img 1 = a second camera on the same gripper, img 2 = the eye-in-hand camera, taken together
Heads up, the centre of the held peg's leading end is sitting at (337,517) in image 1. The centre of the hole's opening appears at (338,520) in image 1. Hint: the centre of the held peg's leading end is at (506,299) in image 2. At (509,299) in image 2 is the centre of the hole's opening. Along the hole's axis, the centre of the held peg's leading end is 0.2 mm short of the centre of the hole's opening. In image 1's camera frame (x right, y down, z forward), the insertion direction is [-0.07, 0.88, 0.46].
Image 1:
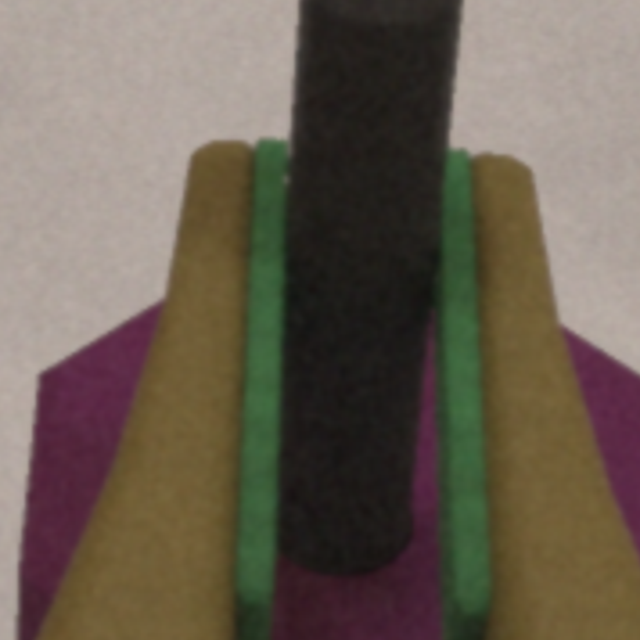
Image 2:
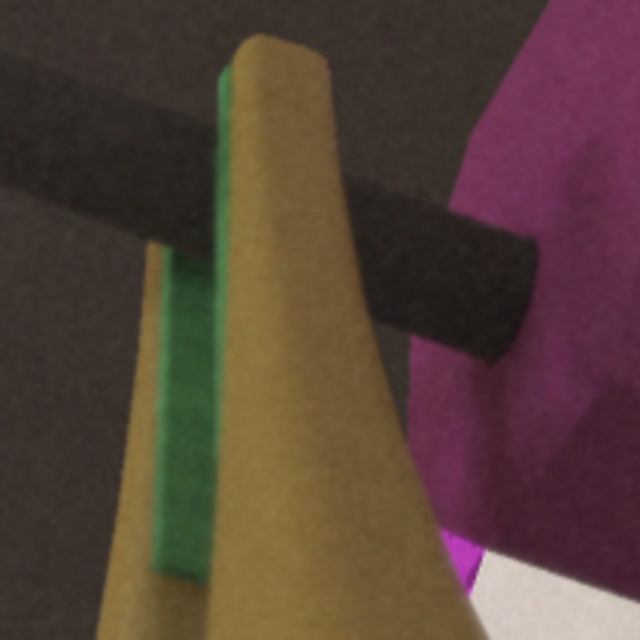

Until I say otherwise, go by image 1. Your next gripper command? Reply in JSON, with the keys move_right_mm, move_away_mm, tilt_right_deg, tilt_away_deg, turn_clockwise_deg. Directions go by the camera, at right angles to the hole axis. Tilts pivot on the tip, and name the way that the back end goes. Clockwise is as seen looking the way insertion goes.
{"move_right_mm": 0.1, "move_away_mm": 0.0, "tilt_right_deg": 0, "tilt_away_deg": 0, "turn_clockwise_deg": 0}
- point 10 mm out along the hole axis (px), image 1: (352,366)
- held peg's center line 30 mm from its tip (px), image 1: (379,21)
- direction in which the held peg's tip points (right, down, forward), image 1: [-0.07, 0.88, 0.46]
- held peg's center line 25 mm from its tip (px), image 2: (96,150)
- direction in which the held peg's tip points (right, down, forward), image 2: [0.93, 0.36, 0.11]
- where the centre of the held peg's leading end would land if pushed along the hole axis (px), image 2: (509,300)
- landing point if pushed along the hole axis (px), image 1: (337,520)
